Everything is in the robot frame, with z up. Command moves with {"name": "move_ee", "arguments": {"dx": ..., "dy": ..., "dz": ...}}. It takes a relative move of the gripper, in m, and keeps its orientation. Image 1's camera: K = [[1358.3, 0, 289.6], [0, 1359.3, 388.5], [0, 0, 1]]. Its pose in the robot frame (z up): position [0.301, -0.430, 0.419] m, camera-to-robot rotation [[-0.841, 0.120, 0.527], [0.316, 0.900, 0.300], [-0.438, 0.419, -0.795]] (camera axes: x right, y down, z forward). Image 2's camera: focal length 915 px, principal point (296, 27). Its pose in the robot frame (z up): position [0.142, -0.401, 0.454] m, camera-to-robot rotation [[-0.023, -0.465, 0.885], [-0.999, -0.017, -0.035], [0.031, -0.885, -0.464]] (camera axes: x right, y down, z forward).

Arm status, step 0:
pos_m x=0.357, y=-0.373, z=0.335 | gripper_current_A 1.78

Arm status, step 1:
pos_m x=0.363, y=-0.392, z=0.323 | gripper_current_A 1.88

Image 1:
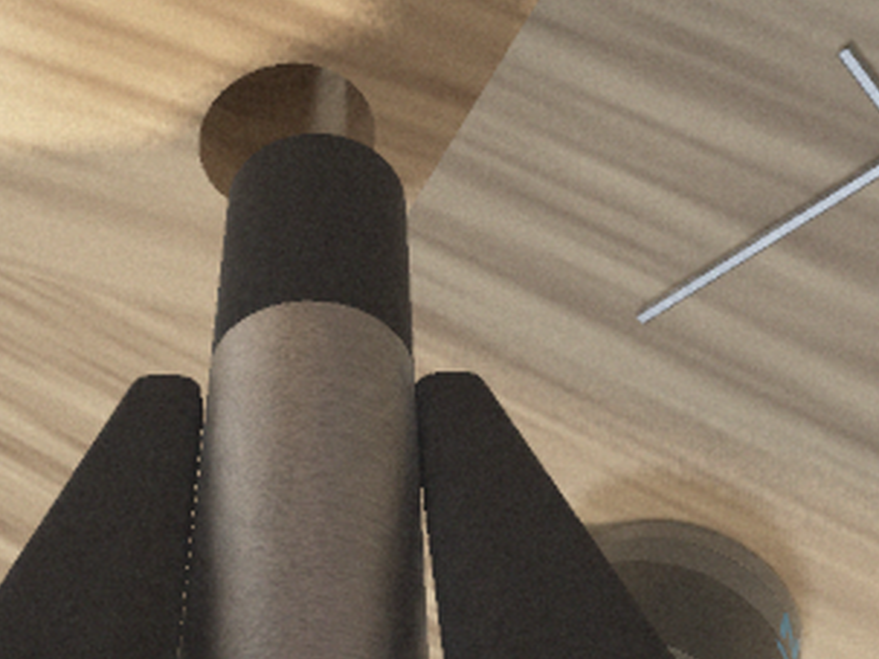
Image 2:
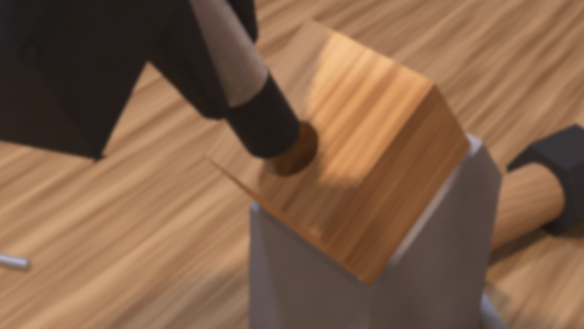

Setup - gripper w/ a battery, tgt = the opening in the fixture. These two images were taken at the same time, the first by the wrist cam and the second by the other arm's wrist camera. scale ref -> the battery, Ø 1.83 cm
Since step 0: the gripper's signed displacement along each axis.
x=0.006, y=-0.019, z=-0.012
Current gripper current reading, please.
1.88 A
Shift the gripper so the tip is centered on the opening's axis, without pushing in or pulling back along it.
{"name": "move_ee", "arguments": {"dx": 0.001, "dy": 0.000, "dz": 0.001}}
